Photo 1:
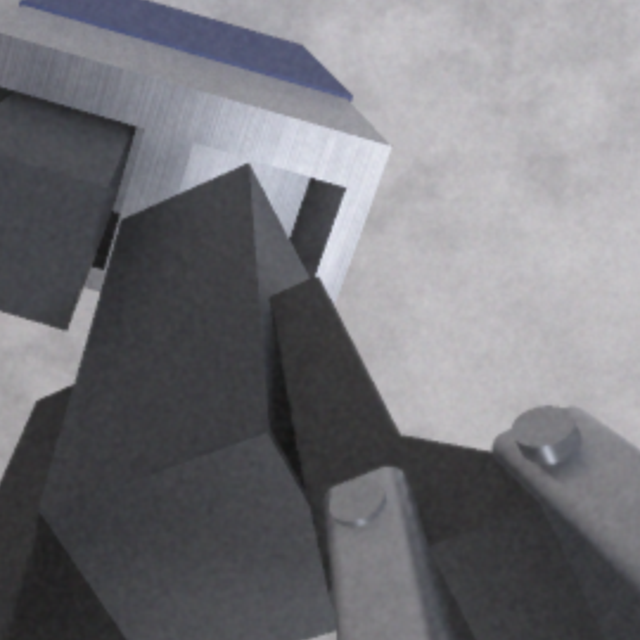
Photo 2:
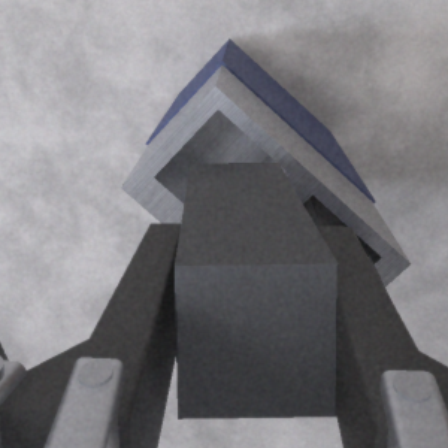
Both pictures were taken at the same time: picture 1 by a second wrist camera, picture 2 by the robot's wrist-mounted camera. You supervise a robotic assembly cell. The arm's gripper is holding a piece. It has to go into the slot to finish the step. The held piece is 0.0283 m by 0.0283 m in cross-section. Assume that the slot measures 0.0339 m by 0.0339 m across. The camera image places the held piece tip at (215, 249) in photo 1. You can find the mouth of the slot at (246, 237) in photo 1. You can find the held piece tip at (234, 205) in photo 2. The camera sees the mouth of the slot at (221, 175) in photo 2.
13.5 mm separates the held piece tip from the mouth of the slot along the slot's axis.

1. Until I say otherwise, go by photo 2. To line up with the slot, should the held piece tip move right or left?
left

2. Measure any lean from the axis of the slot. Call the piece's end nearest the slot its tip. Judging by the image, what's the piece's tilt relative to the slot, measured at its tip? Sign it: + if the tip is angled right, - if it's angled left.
-3°

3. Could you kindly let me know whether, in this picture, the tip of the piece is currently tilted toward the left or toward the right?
The tip is tilted toward the left.

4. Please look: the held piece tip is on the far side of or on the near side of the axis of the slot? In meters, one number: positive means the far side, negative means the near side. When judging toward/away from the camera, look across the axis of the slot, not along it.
0.0047

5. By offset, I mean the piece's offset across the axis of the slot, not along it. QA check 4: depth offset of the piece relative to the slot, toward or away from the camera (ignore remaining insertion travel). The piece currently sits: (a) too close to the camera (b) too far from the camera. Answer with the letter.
b

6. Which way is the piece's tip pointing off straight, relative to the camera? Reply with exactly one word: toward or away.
away
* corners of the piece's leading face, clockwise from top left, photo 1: (121, 218), (249, 161), (310, 279), (185, 329)
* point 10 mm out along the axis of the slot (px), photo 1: (248, 254)
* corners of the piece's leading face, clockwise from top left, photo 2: (190, 163), (278, 162), (278, 247), (192, 248)
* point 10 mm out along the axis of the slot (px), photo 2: (219, 186)
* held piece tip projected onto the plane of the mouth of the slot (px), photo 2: (235, 189)
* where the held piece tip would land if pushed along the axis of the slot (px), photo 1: (215, 226)

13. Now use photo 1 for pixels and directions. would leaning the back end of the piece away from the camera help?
no

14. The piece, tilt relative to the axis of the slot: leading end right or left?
right

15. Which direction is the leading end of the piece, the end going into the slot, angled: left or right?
right

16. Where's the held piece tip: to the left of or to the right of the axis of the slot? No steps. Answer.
left

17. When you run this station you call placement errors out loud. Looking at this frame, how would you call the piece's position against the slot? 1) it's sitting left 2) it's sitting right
1
